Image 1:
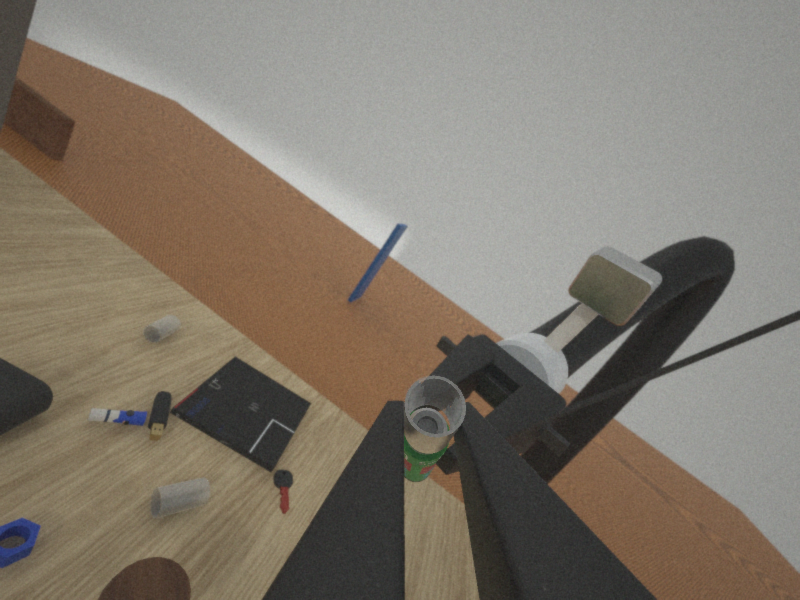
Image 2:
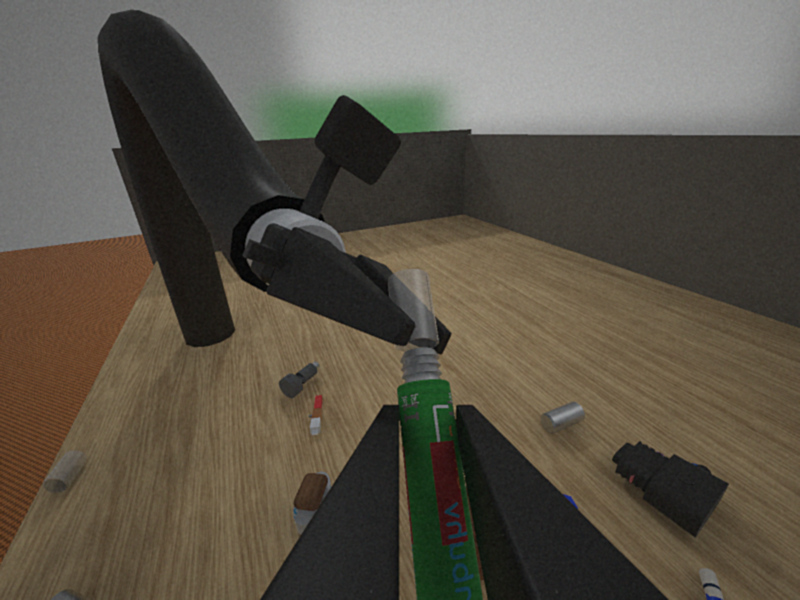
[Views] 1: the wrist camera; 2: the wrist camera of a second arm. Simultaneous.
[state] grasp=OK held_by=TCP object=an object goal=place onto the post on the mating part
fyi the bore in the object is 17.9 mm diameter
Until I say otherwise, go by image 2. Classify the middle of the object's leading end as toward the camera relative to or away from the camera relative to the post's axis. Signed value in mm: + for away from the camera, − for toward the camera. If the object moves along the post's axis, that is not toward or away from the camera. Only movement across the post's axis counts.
0.5
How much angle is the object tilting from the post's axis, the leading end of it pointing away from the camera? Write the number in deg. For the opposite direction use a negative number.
0
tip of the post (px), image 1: [427, 426]
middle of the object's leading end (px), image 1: [428, 427]
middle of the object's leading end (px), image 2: [416, 345]
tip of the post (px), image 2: [418, 352]
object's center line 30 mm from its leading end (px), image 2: [409, 285]
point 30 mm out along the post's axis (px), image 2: [411, 291]
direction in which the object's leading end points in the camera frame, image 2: [0.10, 0.91, -0.41]
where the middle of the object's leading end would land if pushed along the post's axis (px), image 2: [417, 352]
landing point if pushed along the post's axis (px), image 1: [427, 428]
